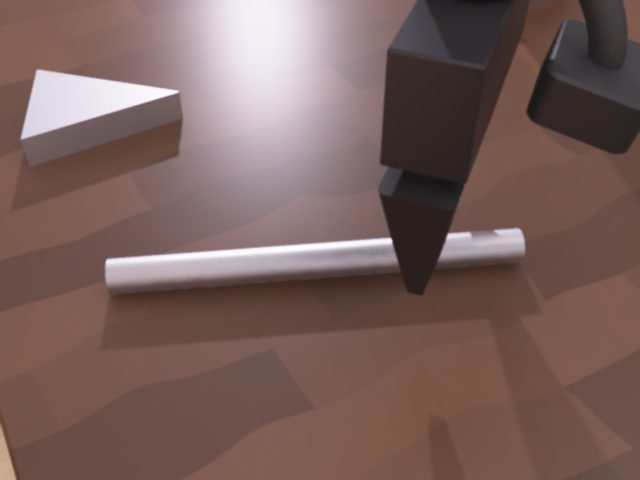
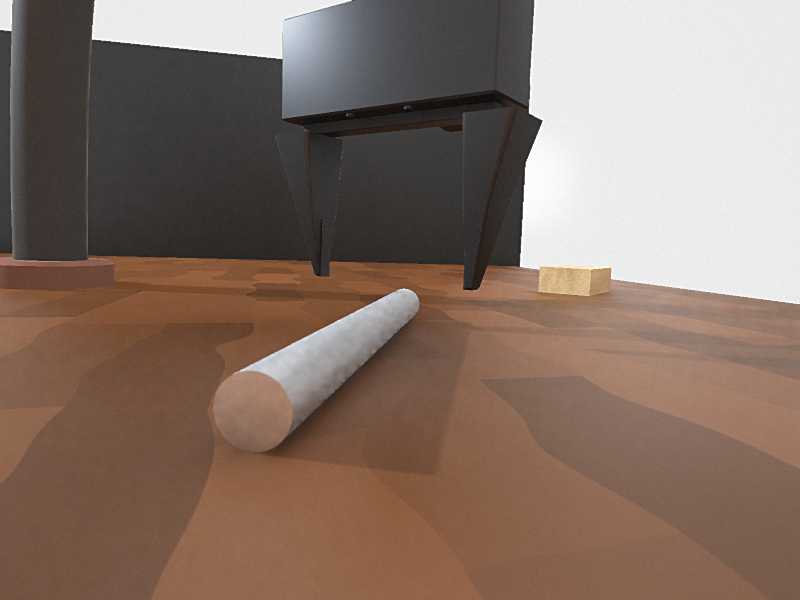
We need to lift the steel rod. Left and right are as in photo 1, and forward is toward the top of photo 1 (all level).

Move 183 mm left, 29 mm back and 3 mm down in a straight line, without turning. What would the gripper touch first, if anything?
Nothing
